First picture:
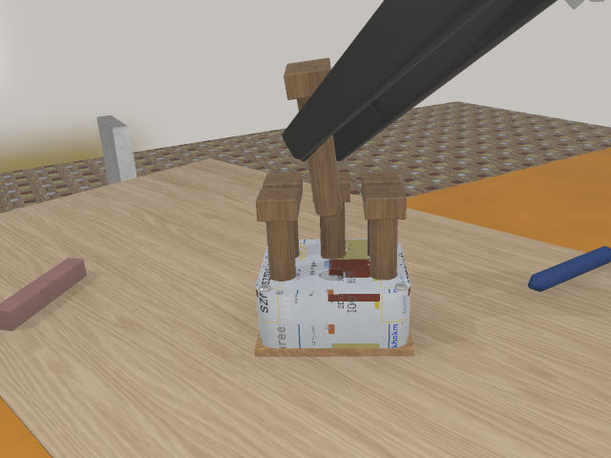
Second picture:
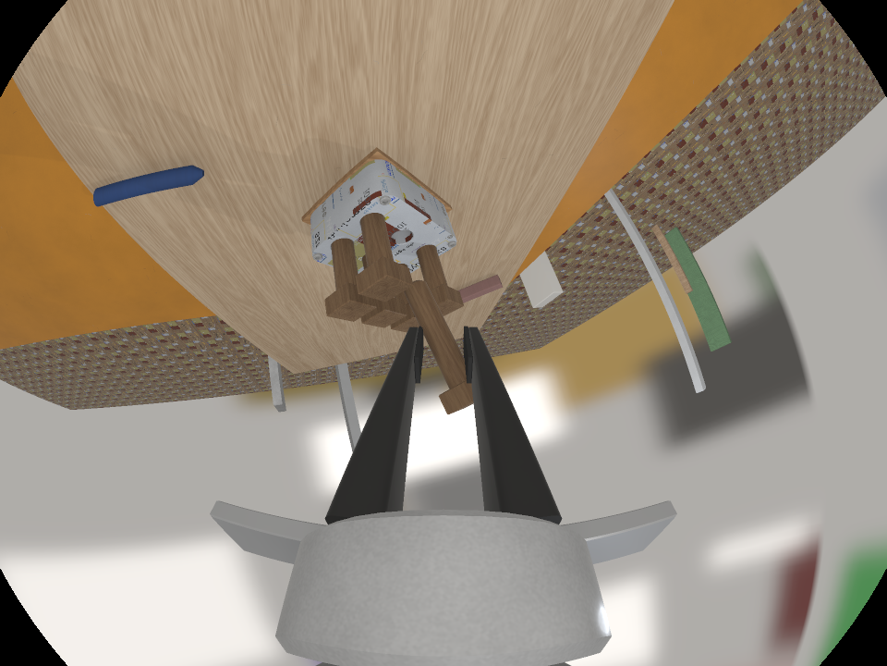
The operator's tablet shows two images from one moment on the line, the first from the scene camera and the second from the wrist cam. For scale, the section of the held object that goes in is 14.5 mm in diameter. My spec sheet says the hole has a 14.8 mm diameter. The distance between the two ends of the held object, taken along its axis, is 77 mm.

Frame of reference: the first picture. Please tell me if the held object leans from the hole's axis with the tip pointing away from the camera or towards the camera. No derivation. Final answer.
Away
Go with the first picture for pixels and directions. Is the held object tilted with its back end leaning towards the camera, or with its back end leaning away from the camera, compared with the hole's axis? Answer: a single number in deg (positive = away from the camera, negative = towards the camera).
-8
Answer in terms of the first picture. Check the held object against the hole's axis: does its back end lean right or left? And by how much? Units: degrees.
Left, 6 degrees
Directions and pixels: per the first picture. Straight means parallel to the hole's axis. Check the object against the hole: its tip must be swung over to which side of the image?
Left
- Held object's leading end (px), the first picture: [329, 212]
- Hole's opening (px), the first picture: [332, 274]
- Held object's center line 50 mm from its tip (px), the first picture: [315, 121]
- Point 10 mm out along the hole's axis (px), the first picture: [332, 257]
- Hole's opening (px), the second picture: [402, 237]
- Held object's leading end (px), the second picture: [414, 285]
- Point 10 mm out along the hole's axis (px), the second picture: [405, 249]
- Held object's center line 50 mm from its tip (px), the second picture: [450, 360]
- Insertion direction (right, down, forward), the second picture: [-0.26, -0.92, 0.30]
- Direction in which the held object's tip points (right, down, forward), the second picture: [-0.42, -0.86, 0.27]
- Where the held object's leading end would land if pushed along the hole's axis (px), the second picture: [402, 238]
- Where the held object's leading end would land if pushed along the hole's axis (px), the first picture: [331, 273]
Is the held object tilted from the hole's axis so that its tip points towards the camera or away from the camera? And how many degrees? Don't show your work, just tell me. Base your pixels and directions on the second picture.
Towards, 1 degree
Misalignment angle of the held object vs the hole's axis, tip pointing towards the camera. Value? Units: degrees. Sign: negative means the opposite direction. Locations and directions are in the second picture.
+1
